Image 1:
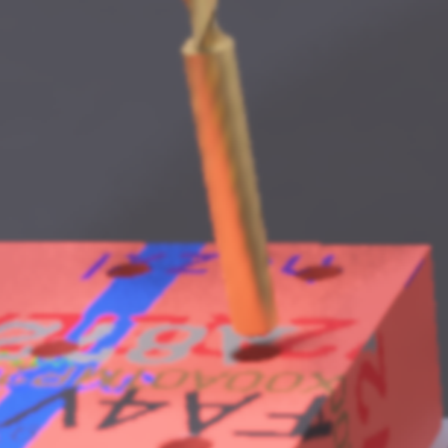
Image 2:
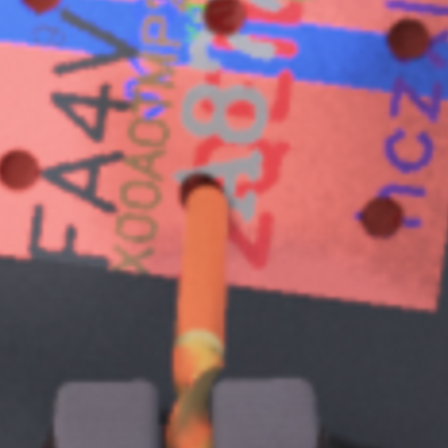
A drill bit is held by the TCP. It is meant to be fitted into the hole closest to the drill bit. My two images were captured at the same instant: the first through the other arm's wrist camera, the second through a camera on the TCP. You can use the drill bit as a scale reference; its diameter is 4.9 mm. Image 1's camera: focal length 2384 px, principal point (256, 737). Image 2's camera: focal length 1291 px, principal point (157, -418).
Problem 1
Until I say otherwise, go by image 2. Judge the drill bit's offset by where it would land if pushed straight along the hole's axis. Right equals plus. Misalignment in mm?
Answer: 0.8 mm
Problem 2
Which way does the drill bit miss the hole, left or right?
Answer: right
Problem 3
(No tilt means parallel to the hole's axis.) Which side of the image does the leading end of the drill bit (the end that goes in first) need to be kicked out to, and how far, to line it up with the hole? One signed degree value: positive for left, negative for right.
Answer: 3°
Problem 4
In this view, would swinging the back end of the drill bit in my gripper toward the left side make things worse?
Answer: Yes
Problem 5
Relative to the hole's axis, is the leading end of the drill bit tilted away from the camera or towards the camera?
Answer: away
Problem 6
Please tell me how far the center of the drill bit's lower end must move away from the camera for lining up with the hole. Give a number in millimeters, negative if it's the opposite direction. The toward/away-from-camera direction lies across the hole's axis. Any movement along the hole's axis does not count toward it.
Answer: -0.1
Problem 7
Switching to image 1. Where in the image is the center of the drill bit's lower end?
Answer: (256, 329)
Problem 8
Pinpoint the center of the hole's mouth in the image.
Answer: (256, 352)
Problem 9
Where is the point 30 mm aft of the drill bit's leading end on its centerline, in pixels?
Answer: (207, 40)
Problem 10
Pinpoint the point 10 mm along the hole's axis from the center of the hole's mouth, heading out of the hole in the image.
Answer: (246, 258)
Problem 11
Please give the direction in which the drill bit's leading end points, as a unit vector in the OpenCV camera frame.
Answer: [0.16, 0.81, 0.56]
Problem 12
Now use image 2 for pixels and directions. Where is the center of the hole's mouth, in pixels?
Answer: (200, 194)
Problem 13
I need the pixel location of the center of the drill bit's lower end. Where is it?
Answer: (207, 205)
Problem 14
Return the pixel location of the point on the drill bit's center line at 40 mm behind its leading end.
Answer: (194, 425)
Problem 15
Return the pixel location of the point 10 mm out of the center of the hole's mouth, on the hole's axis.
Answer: (202, 241)
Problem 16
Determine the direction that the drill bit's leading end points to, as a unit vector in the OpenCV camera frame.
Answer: [0.07, -0.01, 1.00]
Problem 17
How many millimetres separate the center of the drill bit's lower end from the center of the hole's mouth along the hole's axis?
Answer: 2.2 mm
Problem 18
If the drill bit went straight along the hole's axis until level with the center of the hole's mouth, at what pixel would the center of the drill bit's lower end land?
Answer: (206, 195)
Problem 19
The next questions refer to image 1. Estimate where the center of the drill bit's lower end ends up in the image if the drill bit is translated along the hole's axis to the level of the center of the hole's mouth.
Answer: (259, 349)
